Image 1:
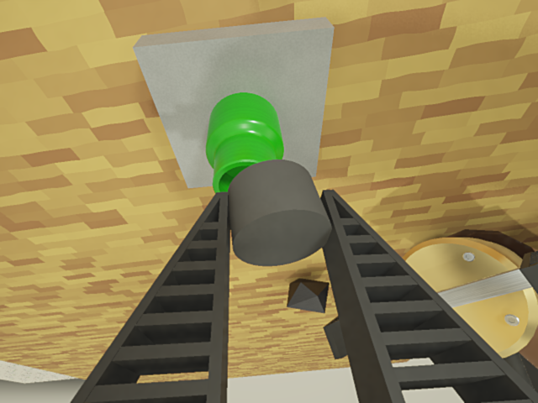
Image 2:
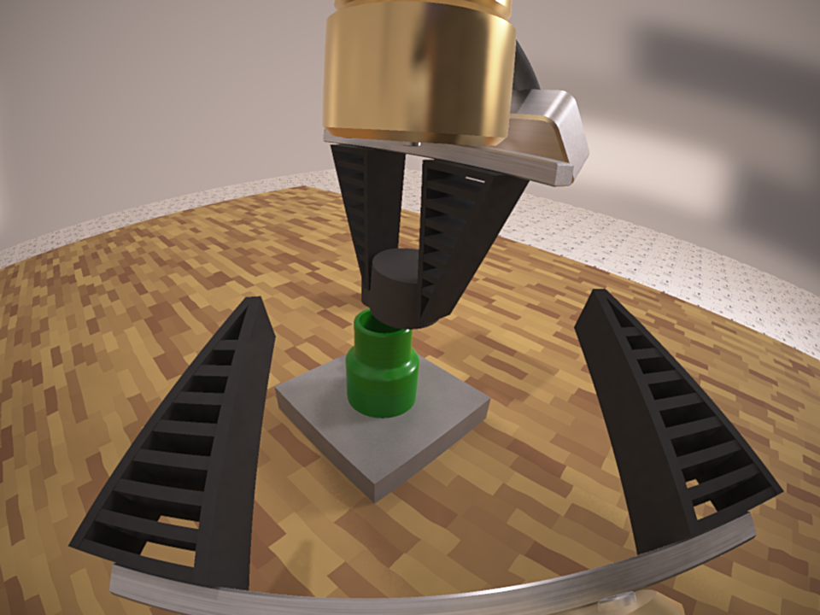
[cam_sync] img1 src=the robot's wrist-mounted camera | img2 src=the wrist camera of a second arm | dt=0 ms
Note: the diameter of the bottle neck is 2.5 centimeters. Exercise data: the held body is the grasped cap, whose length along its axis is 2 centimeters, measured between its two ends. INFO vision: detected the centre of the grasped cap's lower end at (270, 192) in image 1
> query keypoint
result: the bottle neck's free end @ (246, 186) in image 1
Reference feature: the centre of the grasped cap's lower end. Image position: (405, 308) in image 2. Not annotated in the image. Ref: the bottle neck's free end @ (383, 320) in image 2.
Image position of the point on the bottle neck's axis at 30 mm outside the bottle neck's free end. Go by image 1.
(248, 258)

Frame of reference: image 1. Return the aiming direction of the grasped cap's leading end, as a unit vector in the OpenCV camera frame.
[-0.15, -0.74, 0.65]

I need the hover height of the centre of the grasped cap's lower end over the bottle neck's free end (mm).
7.9 mm

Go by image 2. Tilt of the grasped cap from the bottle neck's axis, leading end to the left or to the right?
left

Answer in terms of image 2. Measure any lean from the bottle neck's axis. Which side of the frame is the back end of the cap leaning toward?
Right

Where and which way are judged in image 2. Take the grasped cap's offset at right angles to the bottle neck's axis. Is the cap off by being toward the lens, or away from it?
Toward the lens, 3.2 mm.

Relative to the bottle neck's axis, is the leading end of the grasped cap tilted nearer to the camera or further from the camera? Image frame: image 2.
further

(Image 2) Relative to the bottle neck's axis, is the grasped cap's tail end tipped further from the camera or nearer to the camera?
nearer

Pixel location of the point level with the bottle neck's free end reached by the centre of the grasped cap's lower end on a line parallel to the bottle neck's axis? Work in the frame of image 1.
(268, 176)

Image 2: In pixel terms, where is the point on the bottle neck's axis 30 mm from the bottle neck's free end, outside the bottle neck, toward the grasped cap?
(385, 253)

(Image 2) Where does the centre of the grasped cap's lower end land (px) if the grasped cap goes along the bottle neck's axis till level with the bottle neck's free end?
(404, 325)

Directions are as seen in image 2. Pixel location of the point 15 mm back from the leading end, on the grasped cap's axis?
(409, 275)

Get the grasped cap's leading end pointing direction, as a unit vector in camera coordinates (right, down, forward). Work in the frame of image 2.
[-0.11, 0.83, 0.54]

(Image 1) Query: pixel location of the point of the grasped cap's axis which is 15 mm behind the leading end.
(279, 228)
